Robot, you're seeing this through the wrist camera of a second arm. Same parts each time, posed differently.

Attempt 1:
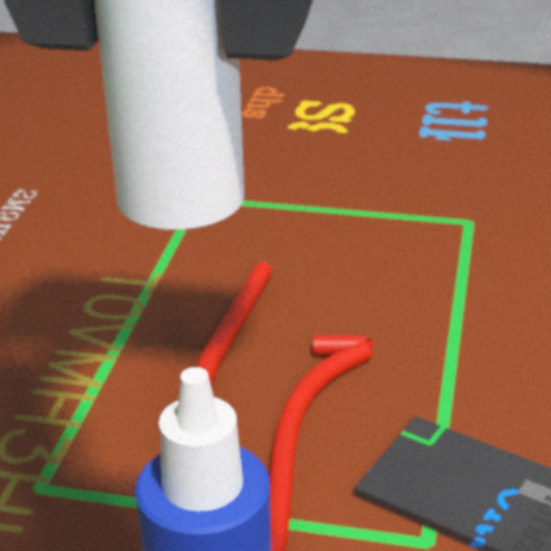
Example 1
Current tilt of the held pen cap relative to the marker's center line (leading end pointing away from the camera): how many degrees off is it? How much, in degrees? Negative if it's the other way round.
0
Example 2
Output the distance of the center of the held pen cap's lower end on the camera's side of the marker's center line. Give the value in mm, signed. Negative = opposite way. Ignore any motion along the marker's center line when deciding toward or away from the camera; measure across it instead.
0.0

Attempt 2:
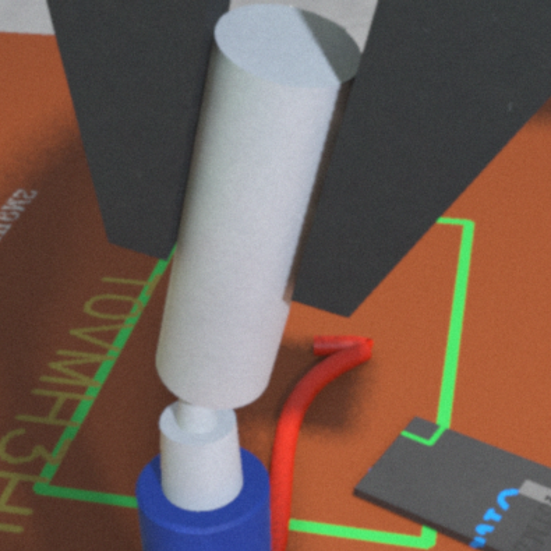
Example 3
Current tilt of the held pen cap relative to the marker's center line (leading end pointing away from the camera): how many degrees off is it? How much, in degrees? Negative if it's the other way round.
11
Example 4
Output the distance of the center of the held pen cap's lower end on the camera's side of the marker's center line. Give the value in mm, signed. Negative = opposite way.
1.0

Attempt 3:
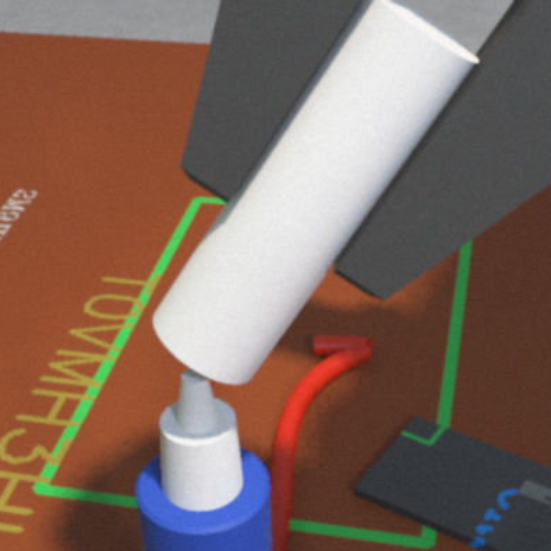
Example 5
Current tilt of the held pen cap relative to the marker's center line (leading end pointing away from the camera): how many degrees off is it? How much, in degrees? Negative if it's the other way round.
-4
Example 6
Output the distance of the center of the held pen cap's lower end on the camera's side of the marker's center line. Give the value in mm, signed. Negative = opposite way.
0.8

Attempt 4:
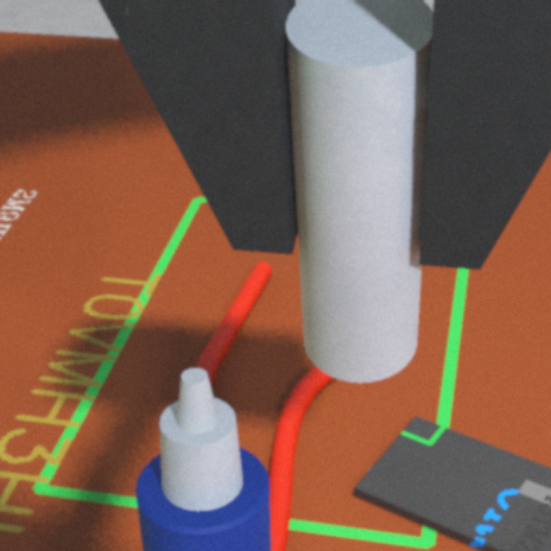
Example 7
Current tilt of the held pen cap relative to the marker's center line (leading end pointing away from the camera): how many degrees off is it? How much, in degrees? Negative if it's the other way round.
13
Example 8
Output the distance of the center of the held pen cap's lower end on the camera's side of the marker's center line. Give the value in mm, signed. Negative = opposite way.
-3.5

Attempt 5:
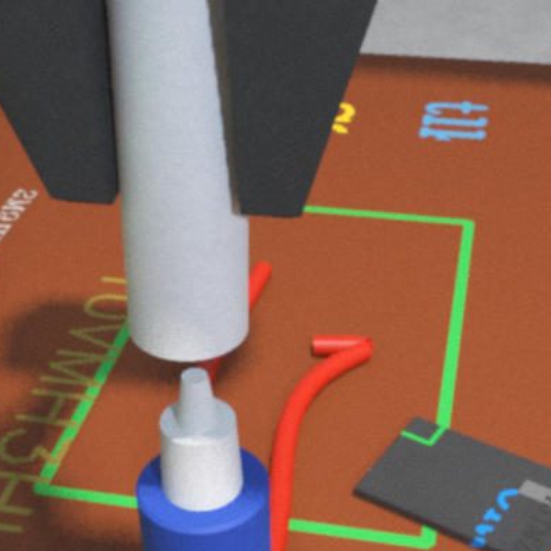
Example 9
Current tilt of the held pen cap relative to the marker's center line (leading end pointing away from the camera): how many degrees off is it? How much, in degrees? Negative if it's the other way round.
-2
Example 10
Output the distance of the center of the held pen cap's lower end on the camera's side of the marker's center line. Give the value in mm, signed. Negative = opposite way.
1.7

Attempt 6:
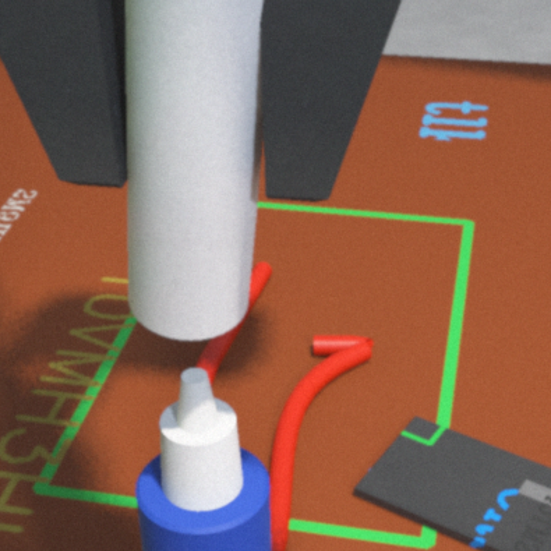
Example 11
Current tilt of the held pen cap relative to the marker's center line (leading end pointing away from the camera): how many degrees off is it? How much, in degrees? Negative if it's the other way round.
9
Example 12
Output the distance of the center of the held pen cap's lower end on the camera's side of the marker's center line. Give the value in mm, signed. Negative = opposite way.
0.1

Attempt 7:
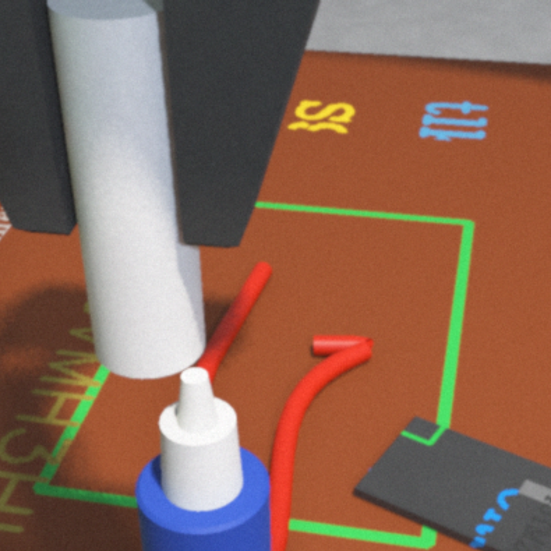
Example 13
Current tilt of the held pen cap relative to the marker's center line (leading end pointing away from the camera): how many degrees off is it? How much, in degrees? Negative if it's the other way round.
0
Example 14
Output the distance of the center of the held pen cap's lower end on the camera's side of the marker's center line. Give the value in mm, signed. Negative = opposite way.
-7.5
